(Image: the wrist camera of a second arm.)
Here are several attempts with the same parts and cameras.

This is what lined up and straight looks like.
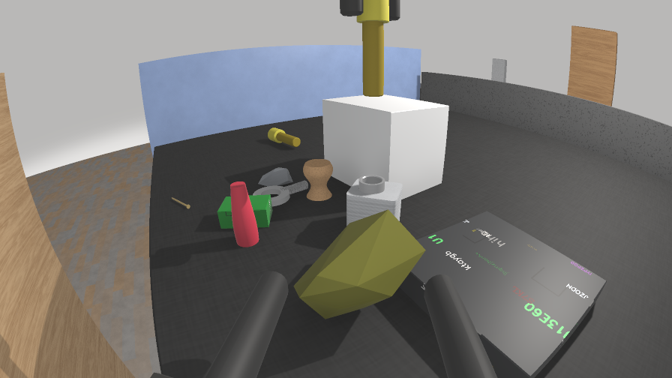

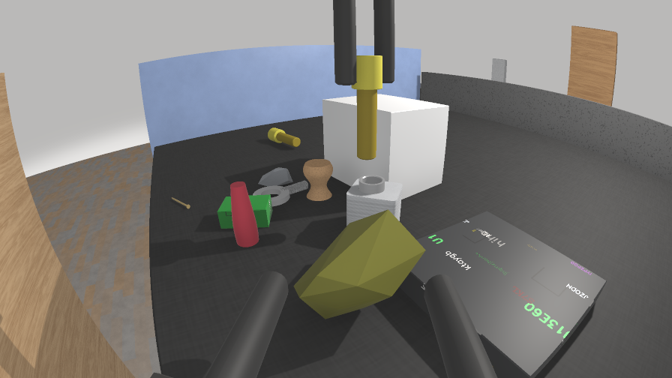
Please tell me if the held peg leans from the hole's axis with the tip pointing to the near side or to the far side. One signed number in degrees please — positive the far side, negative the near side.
0
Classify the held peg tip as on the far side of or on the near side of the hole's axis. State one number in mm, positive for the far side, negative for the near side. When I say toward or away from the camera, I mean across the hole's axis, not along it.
4.6
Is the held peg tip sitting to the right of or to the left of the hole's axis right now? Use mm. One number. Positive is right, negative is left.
-4.7
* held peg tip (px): (366, 157)
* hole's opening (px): (371, 179)
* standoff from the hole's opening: 17.5 mm

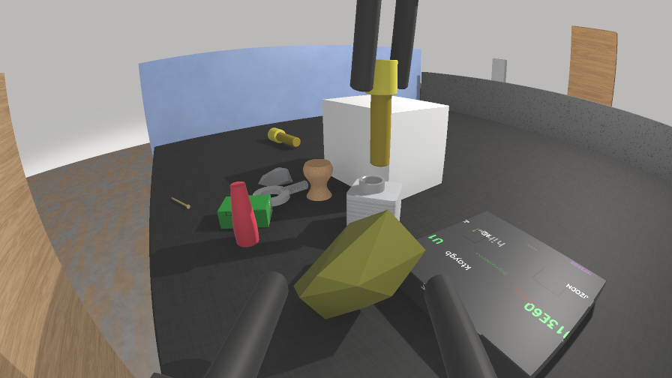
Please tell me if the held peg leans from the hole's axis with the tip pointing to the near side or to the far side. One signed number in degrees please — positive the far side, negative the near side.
0
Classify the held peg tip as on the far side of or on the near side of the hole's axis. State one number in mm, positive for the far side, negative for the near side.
-1.8
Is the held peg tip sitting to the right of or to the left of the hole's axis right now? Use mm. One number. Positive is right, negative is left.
5.9
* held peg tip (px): (379, 163)
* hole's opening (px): (371, 179)
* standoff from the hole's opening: 14.5 mm

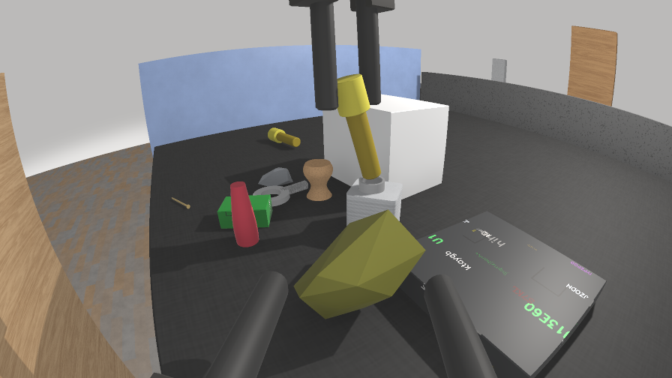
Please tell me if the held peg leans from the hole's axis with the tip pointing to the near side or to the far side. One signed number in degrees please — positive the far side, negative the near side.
8
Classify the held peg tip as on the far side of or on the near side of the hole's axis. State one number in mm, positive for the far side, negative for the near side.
0.1
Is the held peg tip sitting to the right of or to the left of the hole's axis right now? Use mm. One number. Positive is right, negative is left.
0.1
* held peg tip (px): (372, 175)
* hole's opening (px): (371, 179)
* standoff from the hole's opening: 3.9 mm

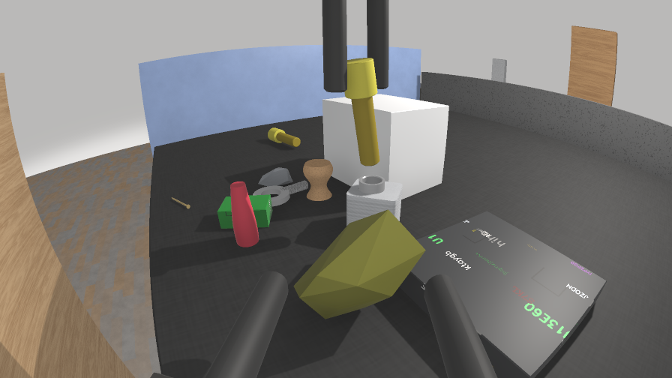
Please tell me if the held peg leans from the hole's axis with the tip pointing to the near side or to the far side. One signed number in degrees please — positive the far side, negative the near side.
8
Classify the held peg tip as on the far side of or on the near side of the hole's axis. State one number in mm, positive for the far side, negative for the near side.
-0.2
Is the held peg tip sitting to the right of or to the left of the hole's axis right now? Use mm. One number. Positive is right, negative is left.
-1.7
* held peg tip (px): (370, 162)
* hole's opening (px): (371, 179)
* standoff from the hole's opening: 15.1 mm

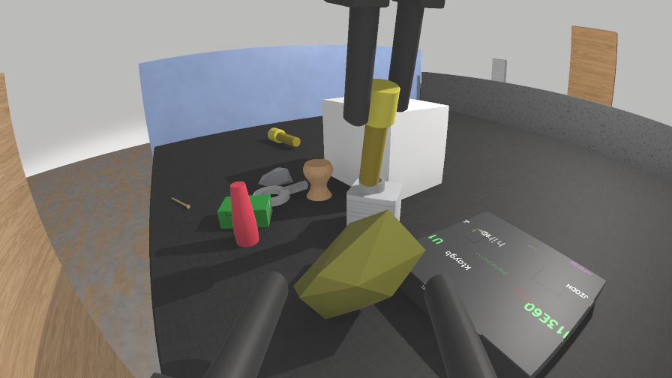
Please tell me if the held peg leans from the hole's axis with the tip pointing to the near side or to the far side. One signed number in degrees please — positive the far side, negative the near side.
18
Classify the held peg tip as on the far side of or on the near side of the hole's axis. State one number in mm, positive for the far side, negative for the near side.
-8.4
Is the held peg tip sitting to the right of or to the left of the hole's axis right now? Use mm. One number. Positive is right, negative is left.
-2.5
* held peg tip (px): (368, 181)
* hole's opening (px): (371, 179)
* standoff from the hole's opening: 2.3 mm

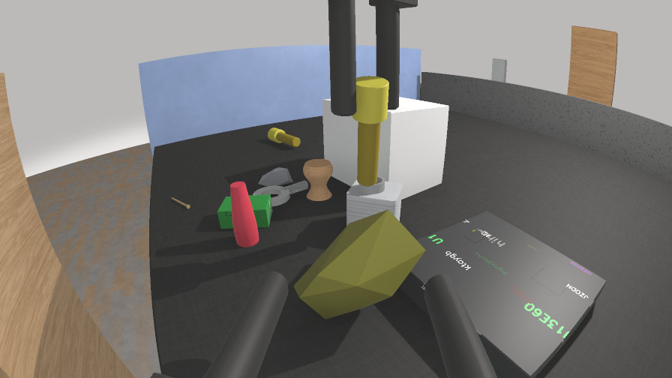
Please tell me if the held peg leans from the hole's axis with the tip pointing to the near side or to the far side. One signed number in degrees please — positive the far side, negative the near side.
15
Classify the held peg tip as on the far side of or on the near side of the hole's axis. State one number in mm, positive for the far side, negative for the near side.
-10.3
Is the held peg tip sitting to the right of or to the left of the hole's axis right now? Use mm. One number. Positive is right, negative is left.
-3.8
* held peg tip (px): (367, 180)
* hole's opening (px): (371, 179)
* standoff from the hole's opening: 3.2 mm

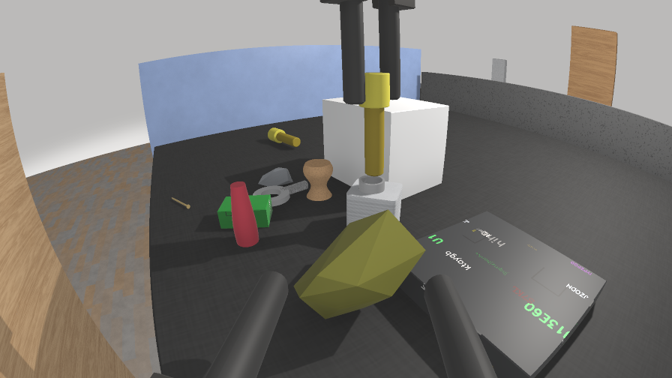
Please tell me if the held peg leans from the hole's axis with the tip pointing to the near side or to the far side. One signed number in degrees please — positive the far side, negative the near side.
0
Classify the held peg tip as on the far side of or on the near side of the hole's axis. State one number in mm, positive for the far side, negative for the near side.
3.4
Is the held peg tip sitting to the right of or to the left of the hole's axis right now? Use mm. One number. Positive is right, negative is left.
1.7
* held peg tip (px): (374, 173)
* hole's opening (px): (371, 179)
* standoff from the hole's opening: 4.2 mm
